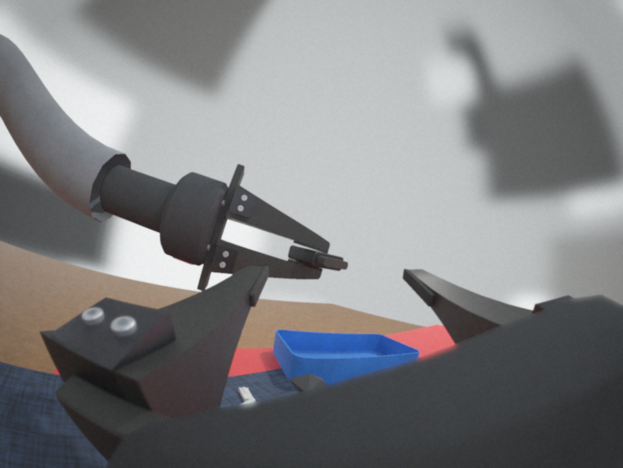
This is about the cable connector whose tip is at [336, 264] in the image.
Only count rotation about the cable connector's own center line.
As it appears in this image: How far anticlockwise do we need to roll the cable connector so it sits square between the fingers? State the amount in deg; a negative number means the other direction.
-4
